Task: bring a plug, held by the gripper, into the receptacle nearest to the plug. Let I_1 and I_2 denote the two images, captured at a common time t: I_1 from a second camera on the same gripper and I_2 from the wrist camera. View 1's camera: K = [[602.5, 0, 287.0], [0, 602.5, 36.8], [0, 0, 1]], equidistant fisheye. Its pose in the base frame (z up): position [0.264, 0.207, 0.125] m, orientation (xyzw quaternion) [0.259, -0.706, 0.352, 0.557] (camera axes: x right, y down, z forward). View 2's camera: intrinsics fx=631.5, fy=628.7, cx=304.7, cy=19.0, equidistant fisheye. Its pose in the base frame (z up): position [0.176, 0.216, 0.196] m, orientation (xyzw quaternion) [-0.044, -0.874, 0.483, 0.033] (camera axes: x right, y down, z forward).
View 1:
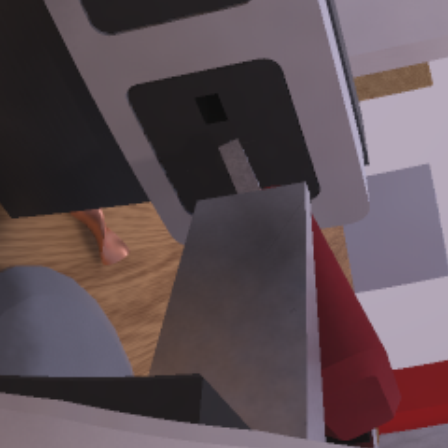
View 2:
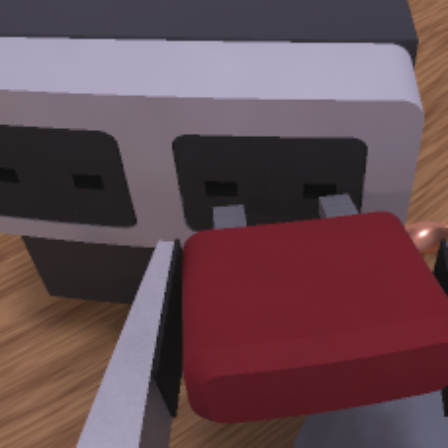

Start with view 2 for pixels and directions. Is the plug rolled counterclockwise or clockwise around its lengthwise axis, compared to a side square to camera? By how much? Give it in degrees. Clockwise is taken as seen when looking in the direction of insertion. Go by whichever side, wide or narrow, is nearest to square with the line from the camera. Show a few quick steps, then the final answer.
Across its tip, its midline runs from (213, 214) to (347, 200)
Square to the camera, that would run from (215, 225) to (346, 189)
So it's rolled about 11° clockwise
Answer: 11° clockwise
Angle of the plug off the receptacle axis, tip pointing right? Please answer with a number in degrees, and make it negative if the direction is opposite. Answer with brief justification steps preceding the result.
Tip at (281, 208)
50 mm back along its center line: (330, 374)
If it were straight, that would be at (273, 434)
The difference has a component of 49.9 px right
At about 6.71 px/mm, that's 49.9 / 6.71 = 7.4 mm
Its back end leans asin(7.4 / 50) = 9° that way, so its tip points left
Answer: -9
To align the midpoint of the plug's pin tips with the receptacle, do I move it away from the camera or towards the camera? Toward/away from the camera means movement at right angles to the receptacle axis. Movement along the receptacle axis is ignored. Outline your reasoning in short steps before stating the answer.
View 2: tip at (281, 208), receptacle at (270, 190)
View 1: tip at (248, 182), receptacle at (227, 147)
Let g be the gap along the axis, d the offset away from view 2's camera, and s the offset to the right in view 2
s ≈ 2.5 mm
In view 2 it looks 3.6 mm out along the axis: 0.74 g + 0.67 d - 0.01 s = 3.6
In view 1 it looks 4.9 mm across the axis (right is positive): -0.94 d + 0.34 s = 4.9
Solving: g = 8.8 mm, d = -4.3 mm
Answer: Away
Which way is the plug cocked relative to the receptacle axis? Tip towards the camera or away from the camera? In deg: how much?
20° away
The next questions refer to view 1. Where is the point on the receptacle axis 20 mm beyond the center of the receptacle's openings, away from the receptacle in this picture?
(220, 218)
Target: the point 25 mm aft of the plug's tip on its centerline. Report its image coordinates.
(292, 280)
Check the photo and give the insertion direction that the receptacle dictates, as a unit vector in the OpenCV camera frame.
[0.00, -0.53, 0.85]
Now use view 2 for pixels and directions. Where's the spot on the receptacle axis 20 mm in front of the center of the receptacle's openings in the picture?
(266, 262)
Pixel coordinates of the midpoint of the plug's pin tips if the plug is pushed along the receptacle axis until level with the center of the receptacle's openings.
(282, 178)
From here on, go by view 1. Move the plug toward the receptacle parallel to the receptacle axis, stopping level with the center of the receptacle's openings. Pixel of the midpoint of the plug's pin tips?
(250, 153)
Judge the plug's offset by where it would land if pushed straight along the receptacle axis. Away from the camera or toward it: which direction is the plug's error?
Away from the camera.
